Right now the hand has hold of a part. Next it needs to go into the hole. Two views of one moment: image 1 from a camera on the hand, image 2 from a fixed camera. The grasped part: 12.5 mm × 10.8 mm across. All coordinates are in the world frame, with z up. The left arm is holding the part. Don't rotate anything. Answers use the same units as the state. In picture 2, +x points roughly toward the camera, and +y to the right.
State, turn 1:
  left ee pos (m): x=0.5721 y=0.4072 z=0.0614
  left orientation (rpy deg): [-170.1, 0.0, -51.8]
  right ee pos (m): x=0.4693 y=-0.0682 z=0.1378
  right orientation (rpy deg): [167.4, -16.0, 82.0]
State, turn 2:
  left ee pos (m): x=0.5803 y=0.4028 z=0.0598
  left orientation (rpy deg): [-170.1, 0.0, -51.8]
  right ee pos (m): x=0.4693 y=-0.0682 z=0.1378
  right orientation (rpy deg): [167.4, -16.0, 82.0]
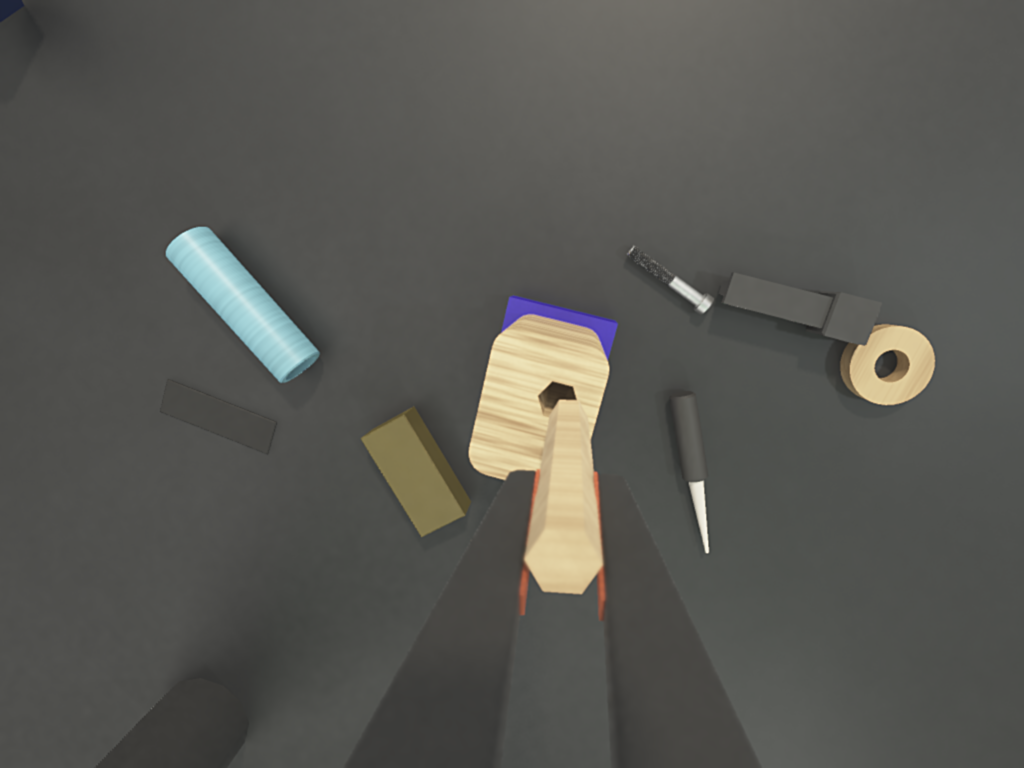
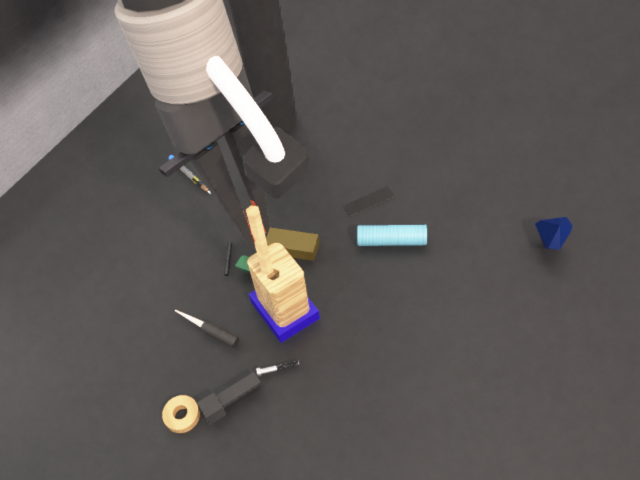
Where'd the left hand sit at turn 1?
x=0.5721 y=0.4072 z=0.0614
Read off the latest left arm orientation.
[-170.1, 0.0, -51.8]
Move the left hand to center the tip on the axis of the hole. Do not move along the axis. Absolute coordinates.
x=0.5802 y=0.4074 z=0.0598
